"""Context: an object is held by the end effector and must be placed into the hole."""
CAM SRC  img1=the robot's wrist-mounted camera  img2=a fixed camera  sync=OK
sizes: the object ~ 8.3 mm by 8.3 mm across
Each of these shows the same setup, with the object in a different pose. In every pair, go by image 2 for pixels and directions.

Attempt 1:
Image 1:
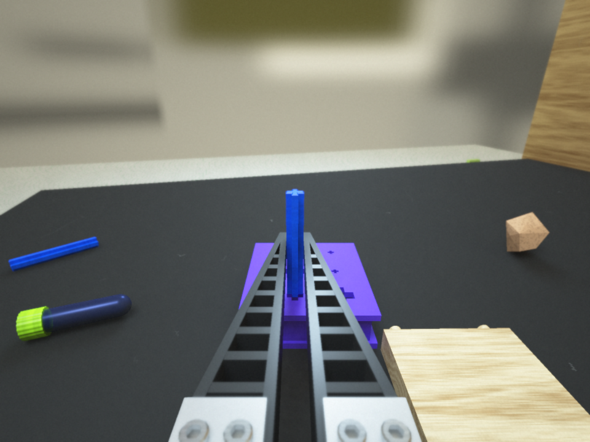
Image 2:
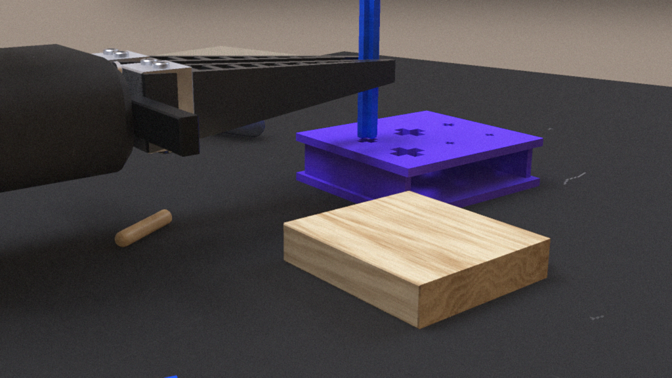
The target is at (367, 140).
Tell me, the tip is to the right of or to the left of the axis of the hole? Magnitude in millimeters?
0.0 mm
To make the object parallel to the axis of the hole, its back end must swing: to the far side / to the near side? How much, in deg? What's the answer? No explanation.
0 deg
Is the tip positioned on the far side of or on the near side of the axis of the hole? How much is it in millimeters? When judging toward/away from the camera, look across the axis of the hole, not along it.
0.0 mm
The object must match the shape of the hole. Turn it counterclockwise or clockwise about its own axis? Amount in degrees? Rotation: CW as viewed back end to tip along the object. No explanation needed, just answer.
0 deg
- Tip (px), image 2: (367, 136)
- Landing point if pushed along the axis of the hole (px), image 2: (367, 140)

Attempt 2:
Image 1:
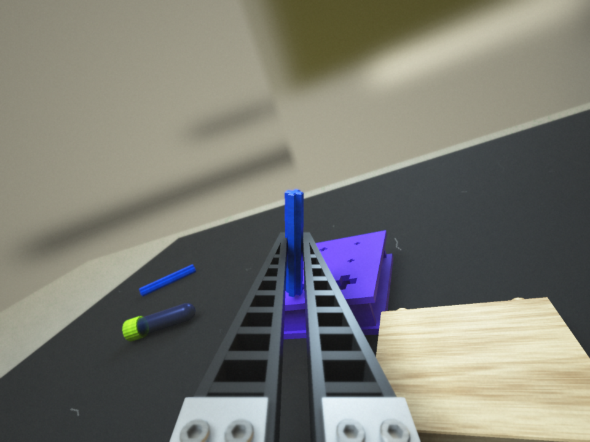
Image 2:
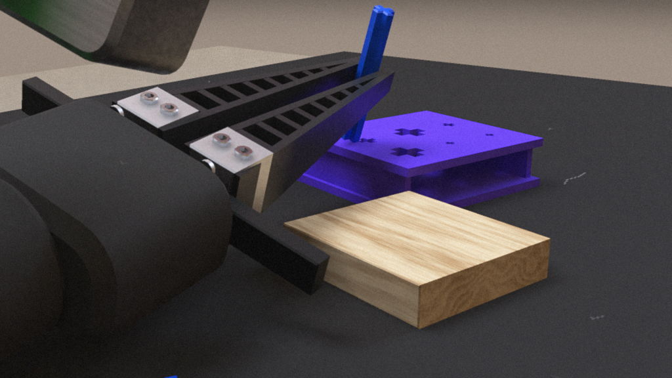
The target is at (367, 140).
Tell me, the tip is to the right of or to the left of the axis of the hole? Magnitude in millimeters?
Left, 7.1 mm
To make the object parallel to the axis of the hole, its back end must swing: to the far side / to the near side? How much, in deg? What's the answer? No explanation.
Far side, 16 deg
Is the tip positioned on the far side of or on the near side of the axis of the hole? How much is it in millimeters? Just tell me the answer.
Near side, 5.2 mm
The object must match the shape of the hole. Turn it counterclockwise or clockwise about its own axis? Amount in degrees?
Counterclockwise, 3 deg
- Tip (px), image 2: (349, 138)
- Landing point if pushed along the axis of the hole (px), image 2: (349, 142)

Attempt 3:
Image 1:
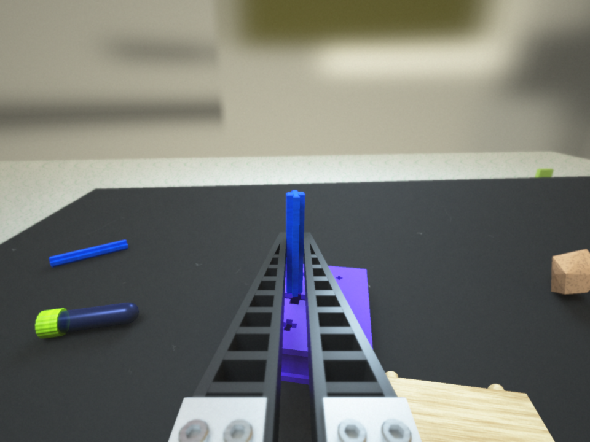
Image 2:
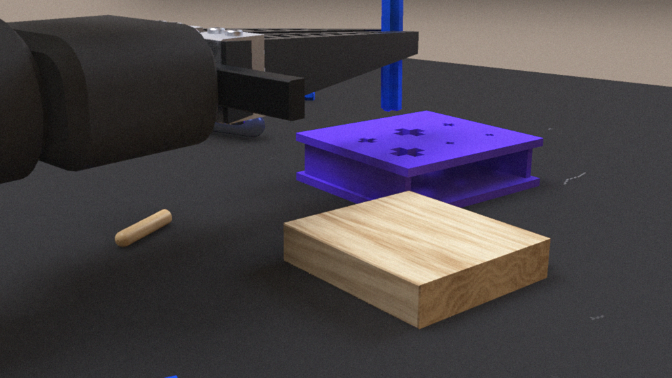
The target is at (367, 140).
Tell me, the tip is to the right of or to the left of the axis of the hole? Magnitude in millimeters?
Right, 9.6 mm
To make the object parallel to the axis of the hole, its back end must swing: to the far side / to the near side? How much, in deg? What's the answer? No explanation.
Far side, 2 deg
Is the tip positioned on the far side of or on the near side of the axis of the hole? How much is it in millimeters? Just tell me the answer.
Far side, 7.0 mm
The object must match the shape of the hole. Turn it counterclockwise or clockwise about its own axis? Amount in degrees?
Clockwise, 16 deg
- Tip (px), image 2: (391, 109)
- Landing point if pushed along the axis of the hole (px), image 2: (390, 136)

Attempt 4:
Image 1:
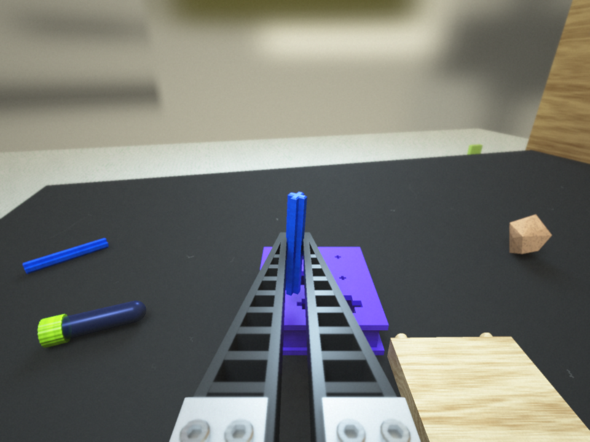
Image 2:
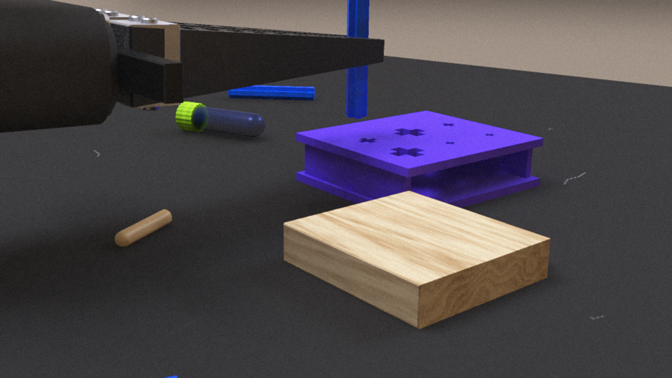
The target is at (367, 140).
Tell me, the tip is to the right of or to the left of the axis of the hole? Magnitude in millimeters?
Left, 4.7 mm
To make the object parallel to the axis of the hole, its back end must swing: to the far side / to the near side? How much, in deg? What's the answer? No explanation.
Far side, 4 deg
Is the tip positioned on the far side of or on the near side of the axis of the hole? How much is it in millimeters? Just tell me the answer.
Far side, 5.2 mm
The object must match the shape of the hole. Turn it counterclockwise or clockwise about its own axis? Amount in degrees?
Counterclockwise, 25 deg
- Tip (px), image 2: (356, 116)
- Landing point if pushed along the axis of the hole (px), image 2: (355, 136)
